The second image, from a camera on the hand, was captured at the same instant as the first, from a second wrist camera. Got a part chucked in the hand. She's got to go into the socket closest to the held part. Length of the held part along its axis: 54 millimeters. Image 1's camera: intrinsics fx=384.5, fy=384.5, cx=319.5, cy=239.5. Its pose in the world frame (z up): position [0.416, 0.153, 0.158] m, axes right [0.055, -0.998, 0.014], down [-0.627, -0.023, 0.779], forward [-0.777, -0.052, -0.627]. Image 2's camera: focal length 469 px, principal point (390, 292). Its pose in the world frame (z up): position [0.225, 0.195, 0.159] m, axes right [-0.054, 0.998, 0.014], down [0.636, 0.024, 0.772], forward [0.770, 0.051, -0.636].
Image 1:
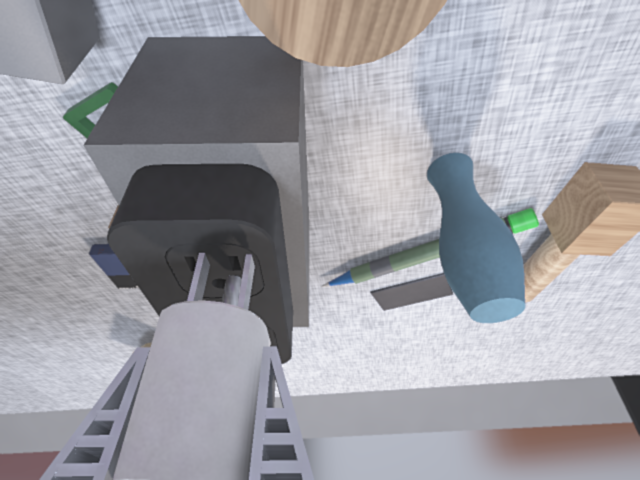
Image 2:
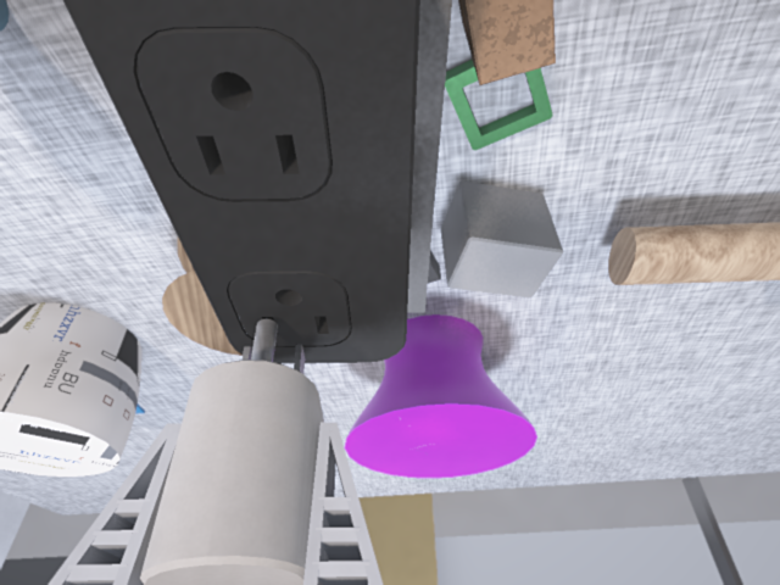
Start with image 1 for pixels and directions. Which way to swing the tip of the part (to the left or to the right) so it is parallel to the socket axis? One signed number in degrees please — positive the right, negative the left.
-1
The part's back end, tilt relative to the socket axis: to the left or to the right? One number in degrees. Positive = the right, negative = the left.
-1
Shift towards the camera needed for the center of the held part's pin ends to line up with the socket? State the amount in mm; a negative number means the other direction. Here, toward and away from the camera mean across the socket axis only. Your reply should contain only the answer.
-8.2
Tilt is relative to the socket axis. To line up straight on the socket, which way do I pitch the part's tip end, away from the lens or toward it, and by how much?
Away from the lens, 5°
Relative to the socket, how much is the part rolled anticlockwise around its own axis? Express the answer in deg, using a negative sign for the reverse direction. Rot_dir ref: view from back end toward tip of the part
-1
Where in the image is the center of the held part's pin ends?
(231, 268)
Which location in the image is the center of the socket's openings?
(217, 273)
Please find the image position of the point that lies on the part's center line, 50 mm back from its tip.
(193, 469)
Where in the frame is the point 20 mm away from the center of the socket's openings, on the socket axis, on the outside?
(206, 334)
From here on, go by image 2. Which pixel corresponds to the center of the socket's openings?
(292, 313)
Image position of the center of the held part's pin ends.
(272, 339)
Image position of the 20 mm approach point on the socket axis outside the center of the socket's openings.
(281, 388)
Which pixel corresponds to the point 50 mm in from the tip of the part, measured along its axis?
(239, 568)
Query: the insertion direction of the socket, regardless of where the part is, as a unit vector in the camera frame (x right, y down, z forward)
[-0.01, -0.77, 0.64]
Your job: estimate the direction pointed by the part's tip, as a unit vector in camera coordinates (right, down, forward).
[-0.06, -0.72, 0.69]
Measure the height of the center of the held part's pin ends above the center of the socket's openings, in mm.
2.8 mm
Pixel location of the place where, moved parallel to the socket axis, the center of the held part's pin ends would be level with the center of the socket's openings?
(273, 329)
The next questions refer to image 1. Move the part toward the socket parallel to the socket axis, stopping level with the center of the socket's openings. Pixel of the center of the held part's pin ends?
(232, 260)
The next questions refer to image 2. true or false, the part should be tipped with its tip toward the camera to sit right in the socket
true
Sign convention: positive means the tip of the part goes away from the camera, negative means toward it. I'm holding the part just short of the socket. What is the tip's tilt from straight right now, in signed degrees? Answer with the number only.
5
